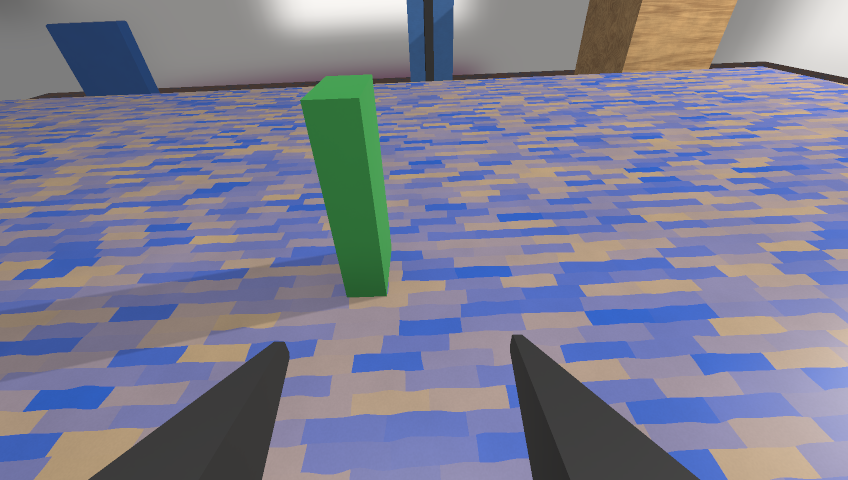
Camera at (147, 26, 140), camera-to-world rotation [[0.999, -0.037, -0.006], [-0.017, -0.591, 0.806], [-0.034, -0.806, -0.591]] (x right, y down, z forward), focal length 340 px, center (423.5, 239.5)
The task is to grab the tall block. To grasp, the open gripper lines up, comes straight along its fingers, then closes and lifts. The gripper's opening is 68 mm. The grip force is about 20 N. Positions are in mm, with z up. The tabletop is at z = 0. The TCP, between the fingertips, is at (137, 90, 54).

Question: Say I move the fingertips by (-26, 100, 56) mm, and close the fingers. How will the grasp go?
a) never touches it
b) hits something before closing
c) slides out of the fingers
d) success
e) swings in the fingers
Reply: d

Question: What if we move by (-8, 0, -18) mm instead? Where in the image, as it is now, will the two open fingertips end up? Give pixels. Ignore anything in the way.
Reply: (278, 380) and (481, 374)

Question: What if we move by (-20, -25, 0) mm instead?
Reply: (174, 434) and (450, 427)

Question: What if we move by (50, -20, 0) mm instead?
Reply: (457, 405) and (725, 398)

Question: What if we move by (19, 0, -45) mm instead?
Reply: (367, 418) and (546, 413)
